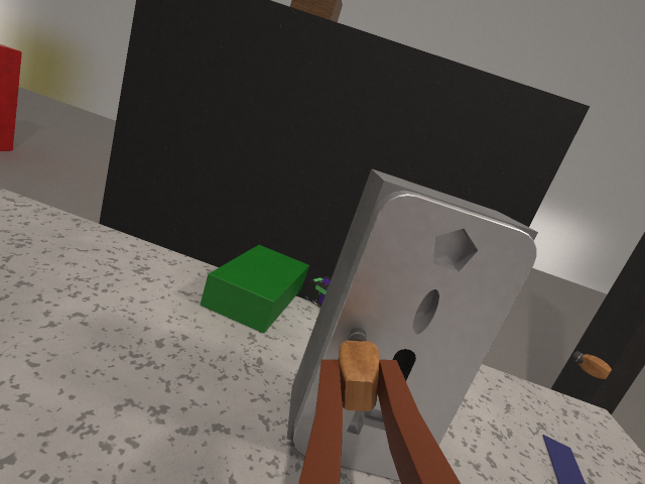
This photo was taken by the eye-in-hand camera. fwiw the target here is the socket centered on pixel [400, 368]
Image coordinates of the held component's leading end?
(357, 344)

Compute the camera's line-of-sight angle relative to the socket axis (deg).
37°

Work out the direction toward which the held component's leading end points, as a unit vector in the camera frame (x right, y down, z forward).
[0.08, -0.29, 0.95]

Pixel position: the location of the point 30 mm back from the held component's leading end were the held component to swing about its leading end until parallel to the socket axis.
(364, 388)

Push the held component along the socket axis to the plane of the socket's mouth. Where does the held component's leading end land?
(357, 343)

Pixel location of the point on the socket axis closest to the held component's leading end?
(400, 369)

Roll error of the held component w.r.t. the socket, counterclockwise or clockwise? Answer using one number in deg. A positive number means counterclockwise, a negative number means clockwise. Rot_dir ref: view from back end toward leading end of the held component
18

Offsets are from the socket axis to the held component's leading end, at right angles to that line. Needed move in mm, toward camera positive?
-18 mm

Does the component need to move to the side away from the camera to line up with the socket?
Yes

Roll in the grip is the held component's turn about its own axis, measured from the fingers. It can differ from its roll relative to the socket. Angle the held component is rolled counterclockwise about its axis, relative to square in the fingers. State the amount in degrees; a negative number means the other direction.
0

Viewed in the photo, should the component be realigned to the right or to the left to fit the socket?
Right

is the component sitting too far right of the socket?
no

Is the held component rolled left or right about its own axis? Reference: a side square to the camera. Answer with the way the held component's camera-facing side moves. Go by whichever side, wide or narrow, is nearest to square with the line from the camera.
right

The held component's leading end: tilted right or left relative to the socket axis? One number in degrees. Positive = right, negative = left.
5

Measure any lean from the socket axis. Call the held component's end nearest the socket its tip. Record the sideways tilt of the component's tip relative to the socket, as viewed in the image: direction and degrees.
Right, 5°
